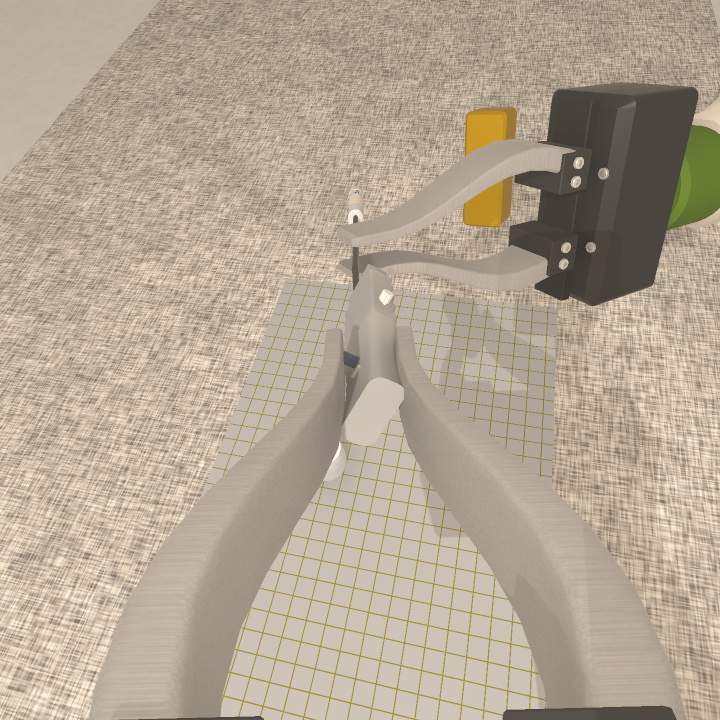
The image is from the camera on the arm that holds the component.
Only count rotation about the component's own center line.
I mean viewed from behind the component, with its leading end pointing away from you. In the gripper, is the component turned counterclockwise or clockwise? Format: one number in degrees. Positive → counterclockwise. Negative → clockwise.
-29

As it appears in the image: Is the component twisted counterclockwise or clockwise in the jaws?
clockwise
